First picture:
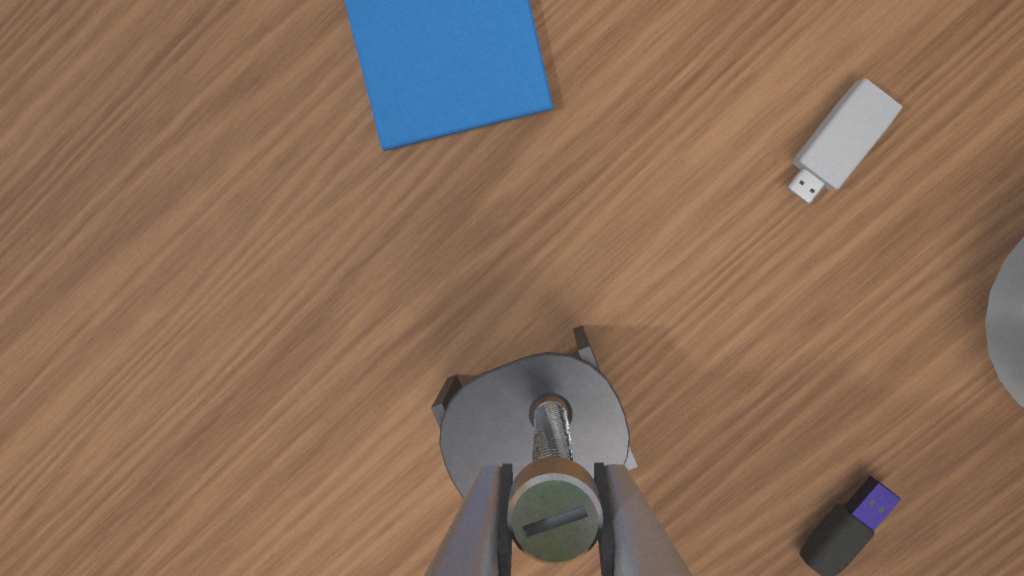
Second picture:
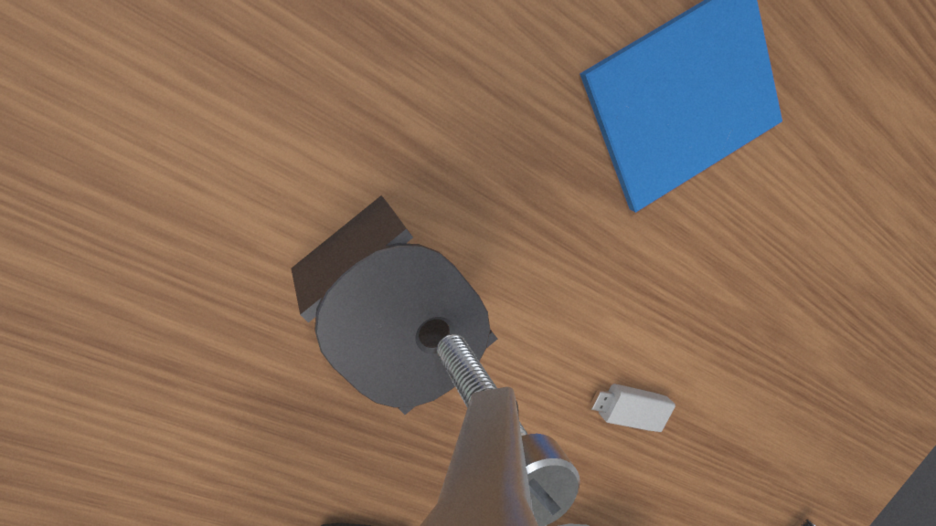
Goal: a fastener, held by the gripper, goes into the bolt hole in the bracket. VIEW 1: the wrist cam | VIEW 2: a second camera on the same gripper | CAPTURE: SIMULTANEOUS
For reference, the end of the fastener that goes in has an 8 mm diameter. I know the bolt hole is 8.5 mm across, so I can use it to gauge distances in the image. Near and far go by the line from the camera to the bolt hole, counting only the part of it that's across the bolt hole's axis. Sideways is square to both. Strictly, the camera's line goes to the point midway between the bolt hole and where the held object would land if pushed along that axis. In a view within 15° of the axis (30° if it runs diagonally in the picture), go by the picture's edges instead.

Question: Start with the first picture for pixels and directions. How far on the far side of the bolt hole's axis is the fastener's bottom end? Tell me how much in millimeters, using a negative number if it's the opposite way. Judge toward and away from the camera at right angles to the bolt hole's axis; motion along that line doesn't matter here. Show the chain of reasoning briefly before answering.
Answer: The first picture: leading end at [550, 416], bolt hole at [550, 414]
The second picture: leading end at [451, 347], bolt hole at [435, 335]
Let g be the gap along the axis, d the offset away from the first picture's camera, and s the offset to the right in the first picture
s ≈ 0.0 mm
In the first picture it looks 0.5 mm out along the axis: 0.29 g + 0.96 d = 0.5
In the second picture it looks 4.5 mm out along the axis: 0.54 g - 0.14 d + 0.83 s = 4.5
Solving: g = 7.9 mm, d = -1.9 mm
Answer: -1.9
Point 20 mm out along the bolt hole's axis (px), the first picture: [551, 441]
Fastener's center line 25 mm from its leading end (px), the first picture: [552, 454]
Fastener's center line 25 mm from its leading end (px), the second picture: [485, 402]
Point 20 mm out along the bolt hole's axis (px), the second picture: [458, 375]
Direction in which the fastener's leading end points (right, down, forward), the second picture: [-0.32, -0.36, 0.88]
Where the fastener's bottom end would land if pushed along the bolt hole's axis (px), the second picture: [442, 332]
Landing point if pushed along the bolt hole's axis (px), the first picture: [550, 406]
